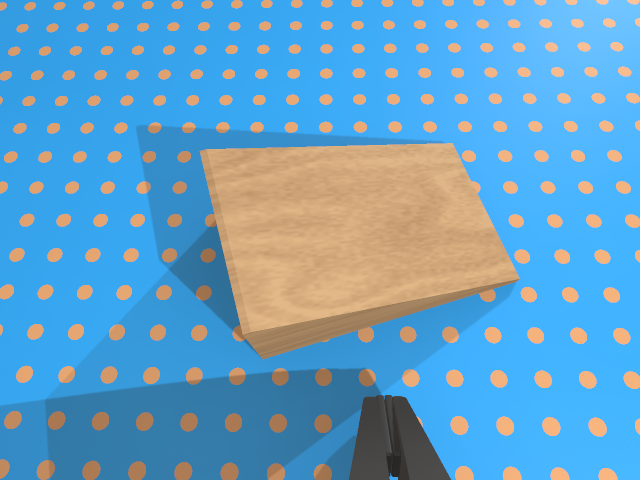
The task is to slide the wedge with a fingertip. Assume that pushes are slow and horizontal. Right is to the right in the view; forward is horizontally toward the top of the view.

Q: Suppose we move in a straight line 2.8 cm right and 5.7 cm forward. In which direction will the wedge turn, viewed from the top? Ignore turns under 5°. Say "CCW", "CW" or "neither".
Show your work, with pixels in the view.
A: The push goes from (383, 405) to (459, 223).
In the view, it goes mostly up.
The center of mass is at (331, 239). Projected to the push's height, it's at (331, 247).
The push's line passes right of the center of mass.
Pushing up, right of the center of mass, turns it counterclockwise.
Answer: CCW
